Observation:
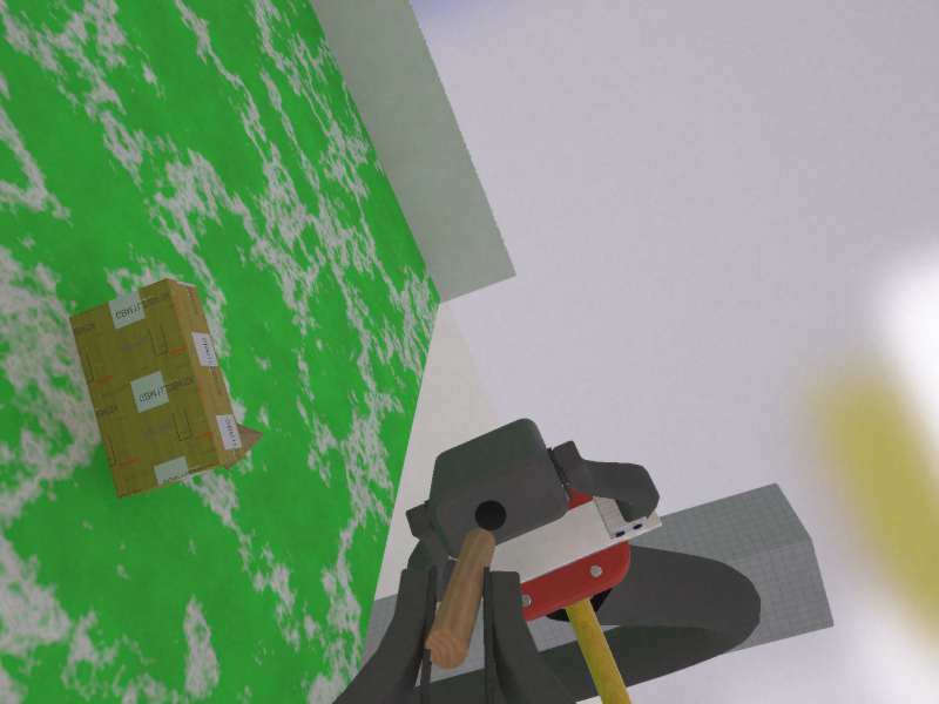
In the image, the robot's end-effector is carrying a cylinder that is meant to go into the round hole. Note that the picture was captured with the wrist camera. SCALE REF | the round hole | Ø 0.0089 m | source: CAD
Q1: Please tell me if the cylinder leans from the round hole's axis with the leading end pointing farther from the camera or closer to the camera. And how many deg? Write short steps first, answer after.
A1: Leading end at (480, 543)
50 mm back along its center line: (449, 637)
If it were straight, that would be at (483, 640)
The difference has a component of 3.2 px closer to the camera
At about 4.73 px/mm, that's 3.2 / 4.73 = 0.7 mm
Its rear end leans asin(0.7 / 50) = 1° that way, so its leading end points farther from the camera
Answer: farther, 1 degree
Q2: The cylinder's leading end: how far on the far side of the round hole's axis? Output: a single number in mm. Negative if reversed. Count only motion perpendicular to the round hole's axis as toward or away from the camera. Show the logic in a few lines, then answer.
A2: Leading end at (480, 543), round hole at (490, 515)
Gap along the axis ≈ 11.7 mm
Pushed straight in, it lands at (479, 527)
Its miss has a component of 11.4 px farther from the camera
Scale that way ≈ 3.4 px/mm
Offset = 11.4 / 3.4 = 3.4 mm
Answer: +3.4
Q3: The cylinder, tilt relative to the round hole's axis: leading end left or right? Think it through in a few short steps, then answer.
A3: Leading end at (480, 543)
50 mm back along its center line: (449, 637)
If it were straight, that would be at (483, 640)
The difference has a component of 33.8 px left
At about 5.01 px/mm, that's 33.8 / 5.01 = 6.7 mm
Its rear end leans asin(6.7 / 50) = 8° that way, so its leading end points right
Answer: right
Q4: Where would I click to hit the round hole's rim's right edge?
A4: (506, 514)
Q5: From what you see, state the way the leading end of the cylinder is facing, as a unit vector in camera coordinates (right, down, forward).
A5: [0.13, -0.12, 0.98]
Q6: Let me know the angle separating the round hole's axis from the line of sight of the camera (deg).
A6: 20 degrees
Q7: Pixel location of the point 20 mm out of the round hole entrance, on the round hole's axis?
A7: (492, 542)
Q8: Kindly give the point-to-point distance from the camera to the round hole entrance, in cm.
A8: 21.1 cm
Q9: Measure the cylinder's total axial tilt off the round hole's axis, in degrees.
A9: 8 degrees
